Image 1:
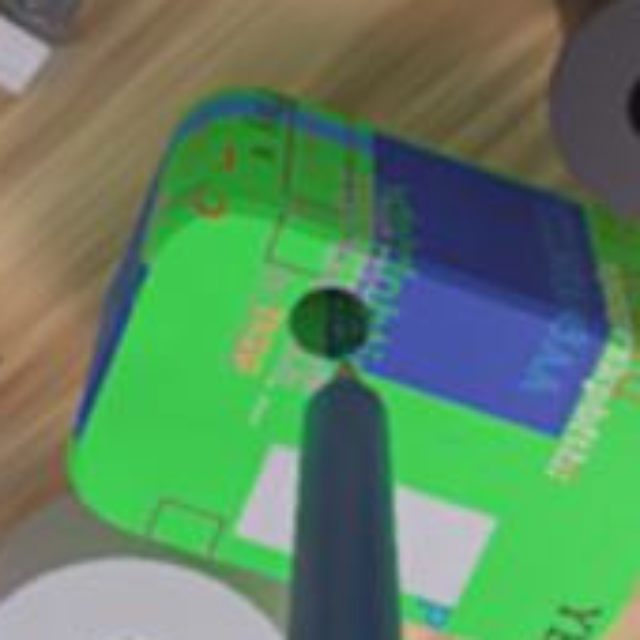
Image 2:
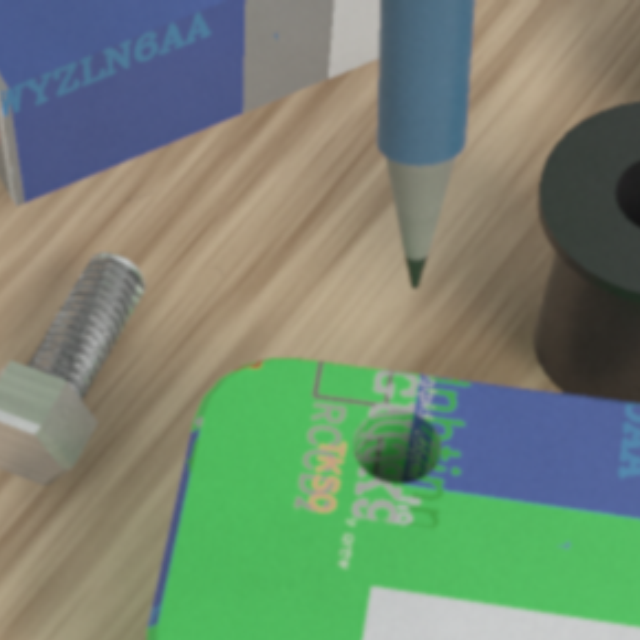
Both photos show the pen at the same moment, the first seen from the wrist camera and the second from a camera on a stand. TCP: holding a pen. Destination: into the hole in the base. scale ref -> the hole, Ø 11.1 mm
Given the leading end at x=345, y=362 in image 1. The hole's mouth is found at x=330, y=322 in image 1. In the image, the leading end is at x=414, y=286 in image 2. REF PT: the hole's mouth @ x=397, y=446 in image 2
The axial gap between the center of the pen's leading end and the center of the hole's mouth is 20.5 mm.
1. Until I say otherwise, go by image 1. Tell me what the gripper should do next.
Tilt the pen's back end 17° away from the viewer, pivoting on its leading end. Move the pen 2.1 mm to the left and 8.7 mm away from the viewer. Then guide it straight in.
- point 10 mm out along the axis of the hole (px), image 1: x=328, y=370
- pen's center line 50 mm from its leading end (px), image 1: x=344, y=554
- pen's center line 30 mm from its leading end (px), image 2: x=425, y=48
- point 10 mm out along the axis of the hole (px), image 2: x=404, y=400
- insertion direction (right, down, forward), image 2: [0.06, 0.44, 0.90]
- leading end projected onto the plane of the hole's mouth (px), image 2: x=398, y=387
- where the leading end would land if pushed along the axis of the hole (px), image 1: x=347, y=265
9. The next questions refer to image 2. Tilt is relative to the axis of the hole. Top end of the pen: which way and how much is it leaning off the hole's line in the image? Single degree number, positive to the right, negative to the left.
-6°
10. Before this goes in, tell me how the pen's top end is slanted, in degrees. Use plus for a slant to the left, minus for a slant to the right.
+6°
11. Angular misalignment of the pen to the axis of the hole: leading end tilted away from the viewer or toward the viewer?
toward
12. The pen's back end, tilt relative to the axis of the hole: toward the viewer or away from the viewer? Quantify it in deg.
away, 16°
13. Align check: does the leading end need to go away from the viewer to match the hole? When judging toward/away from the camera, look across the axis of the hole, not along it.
no
